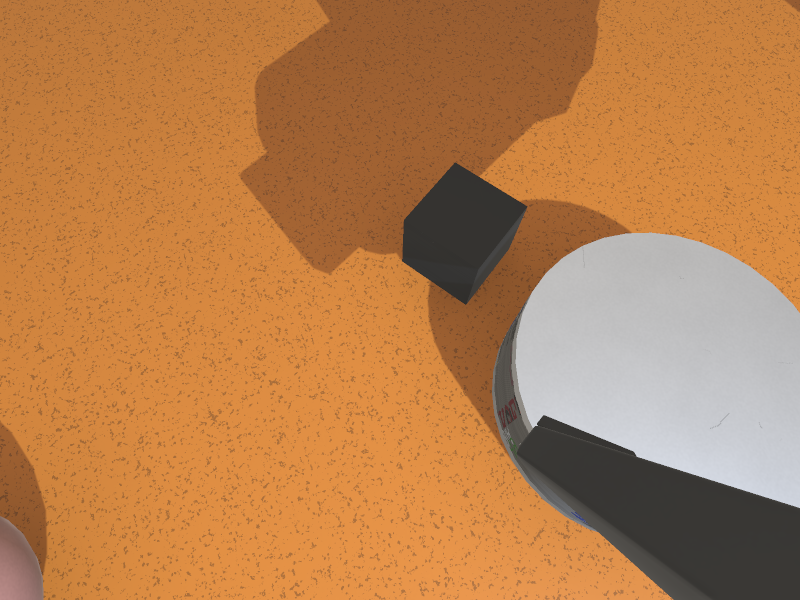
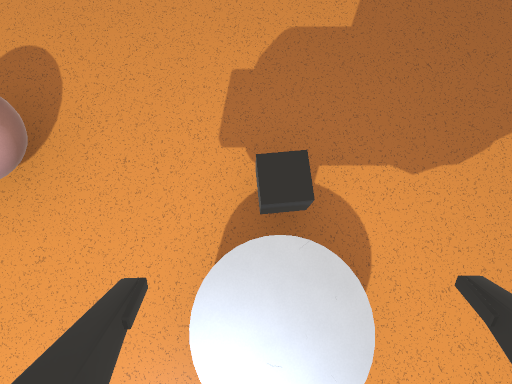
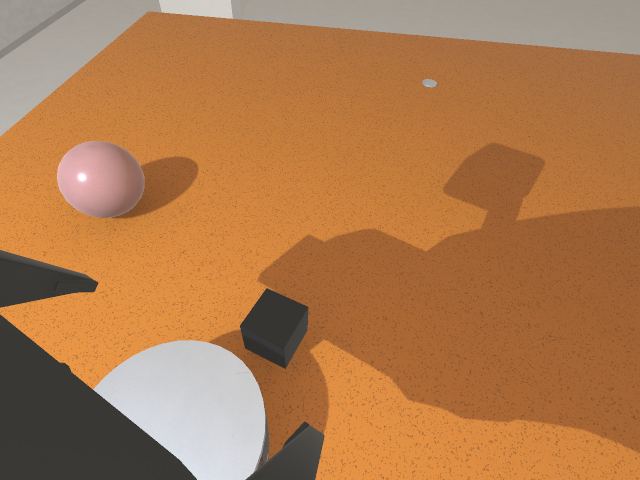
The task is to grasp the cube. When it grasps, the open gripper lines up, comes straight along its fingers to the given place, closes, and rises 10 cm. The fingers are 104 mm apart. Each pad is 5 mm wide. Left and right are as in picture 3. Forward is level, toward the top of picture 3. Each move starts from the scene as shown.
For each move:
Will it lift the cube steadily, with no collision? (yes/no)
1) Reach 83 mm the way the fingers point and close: yes
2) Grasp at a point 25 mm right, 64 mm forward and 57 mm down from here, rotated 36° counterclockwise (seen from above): no
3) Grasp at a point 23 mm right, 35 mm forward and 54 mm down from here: yes
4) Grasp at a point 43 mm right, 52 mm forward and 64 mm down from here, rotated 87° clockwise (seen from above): no
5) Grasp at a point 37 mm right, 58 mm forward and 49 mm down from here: no
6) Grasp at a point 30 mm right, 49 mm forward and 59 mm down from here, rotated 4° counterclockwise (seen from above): yes
